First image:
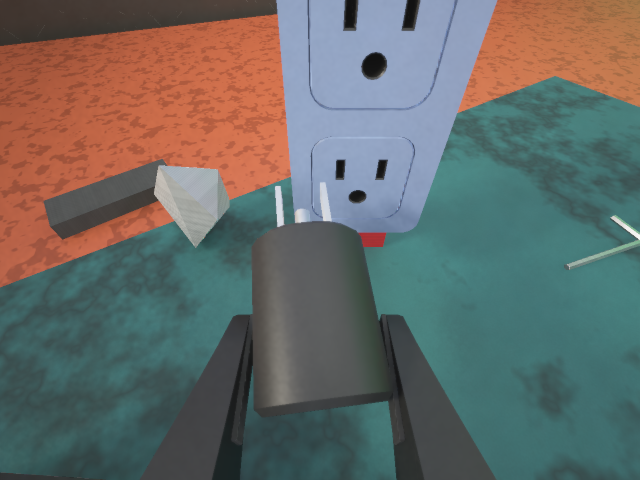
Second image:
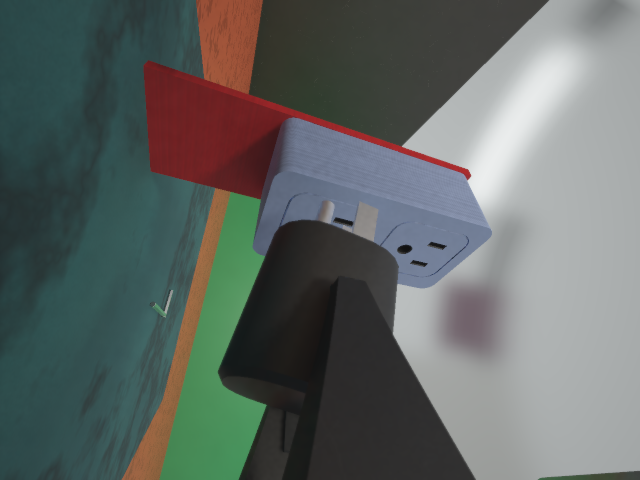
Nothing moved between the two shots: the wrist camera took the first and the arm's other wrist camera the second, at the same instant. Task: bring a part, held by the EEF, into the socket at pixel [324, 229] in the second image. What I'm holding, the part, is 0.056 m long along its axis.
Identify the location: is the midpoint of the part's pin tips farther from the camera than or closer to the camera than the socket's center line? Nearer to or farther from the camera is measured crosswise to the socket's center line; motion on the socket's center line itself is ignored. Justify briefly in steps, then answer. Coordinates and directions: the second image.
The second image: tip at [344, 211], socket at [324, 229]
The first image: tip at [301, 200], socket at [359, 183]
Let g be the gap along the axis, d the offset away from the second image's camera, and s the offset to the right in the second image
s ≈ 7.2 mm
In the second image it looks -5.6 mm out along the axis: 0.74 g + 0.67 d - 0.03 s = -5.6
In the first image it looks -18.0 mm across the axis (right is positive): 0.98 d - 0.21 s = -18.0
Solving: g = 8.0 mm, d = -16.8 mm
=> Closer
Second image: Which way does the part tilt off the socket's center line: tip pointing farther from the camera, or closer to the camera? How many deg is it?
Closer, 1 deg
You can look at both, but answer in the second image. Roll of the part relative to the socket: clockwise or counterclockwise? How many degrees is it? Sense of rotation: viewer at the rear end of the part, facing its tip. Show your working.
Across its tip, its midline runs from [320, 201] to [367, 221]
Matched to the socket, that would run from [320, 201] to [367, 221]
So it's rolled about 0°
=> 0 deg
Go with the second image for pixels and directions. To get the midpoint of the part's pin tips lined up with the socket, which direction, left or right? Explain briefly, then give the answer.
Tip at [344, 211], socket at [324, 229]
Gap along the axis ≈ 8.2 mm
Pushed straight in, it lands at [343, 194]
Its miss has a component of 20.3 px right
Scale that way ≈ 2.82 px/mm
Offset = 20.3 / 2.82 = 7.2 mm
=> Left
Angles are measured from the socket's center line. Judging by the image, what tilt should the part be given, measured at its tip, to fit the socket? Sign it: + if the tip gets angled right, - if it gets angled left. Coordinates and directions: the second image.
-13°
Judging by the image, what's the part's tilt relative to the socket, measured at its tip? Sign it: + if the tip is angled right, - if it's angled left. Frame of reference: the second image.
13°
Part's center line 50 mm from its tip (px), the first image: [320, 377]
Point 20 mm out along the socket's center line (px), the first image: [365, 228]
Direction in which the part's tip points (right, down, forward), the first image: [-0.12, -0.87, 0.48]
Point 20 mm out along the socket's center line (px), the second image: [325, 273]
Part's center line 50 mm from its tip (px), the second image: [304, 373]
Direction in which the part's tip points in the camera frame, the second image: [0.23, -0.77, 0.60]
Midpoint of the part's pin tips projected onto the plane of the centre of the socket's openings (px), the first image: [302, 183]
